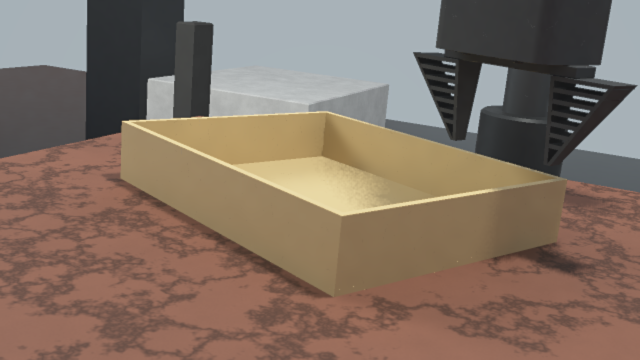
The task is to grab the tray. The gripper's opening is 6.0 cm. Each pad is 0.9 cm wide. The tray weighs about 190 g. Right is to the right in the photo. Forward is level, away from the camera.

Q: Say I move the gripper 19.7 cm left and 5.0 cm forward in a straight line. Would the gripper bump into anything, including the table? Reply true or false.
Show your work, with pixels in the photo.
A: Path of the gripper's tip: (502, 151) to (166, 107)
Height above the table: 4.9 cm to 4.9 cm
Nothing is in the way.
Answer: false
